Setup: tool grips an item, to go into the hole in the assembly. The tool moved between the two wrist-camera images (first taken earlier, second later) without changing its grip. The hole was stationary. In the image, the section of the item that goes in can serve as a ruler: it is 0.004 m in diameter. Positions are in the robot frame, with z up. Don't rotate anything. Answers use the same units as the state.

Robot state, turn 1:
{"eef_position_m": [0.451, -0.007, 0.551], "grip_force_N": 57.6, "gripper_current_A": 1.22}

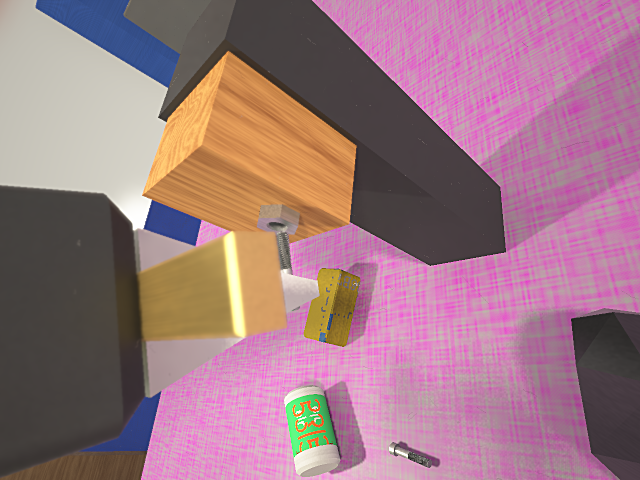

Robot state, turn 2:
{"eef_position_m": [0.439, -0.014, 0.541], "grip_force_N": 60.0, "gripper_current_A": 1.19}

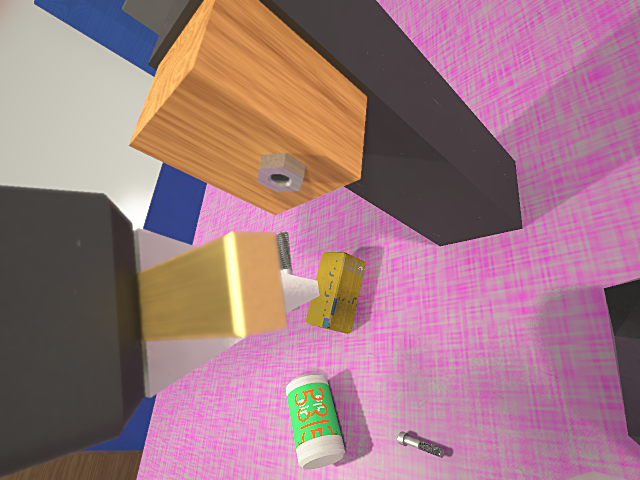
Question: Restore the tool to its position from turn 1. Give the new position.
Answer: [0.451, -0.007, 0.551]

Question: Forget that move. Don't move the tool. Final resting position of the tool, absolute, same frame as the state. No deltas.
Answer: [0.439, -0.014, 0.541]
